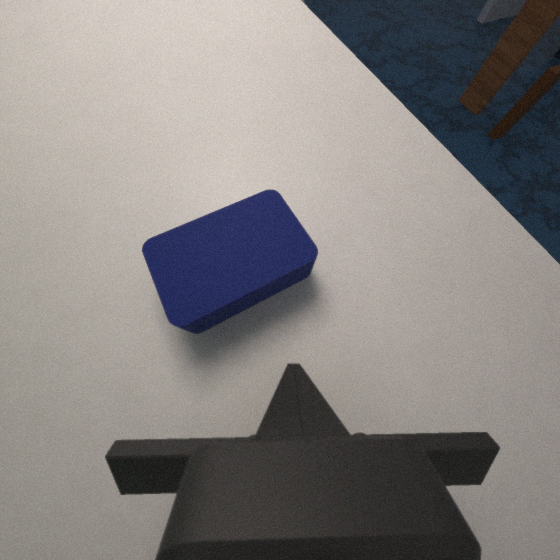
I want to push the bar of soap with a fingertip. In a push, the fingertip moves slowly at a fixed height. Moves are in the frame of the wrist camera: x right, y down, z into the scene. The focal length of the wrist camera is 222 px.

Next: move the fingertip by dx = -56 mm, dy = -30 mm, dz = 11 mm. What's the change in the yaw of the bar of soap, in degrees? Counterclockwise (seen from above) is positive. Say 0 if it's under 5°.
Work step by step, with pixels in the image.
The push goes from (293, 366) to (200, 308).
In the image, it goes mostly left.
The center of mass is at (234, 259).
The push's line passes below the center of mass.
Pushing left, below the center of mass, turns it clockwise.
Answer: -13

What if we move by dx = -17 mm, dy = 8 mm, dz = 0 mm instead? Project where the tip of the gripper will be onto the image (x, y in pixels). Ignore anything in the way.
(262, 380)

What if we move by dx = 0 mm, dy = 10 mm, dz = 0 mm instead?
(293, 384)

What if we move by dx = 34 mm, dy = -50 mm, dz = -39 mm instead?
(388, 275)
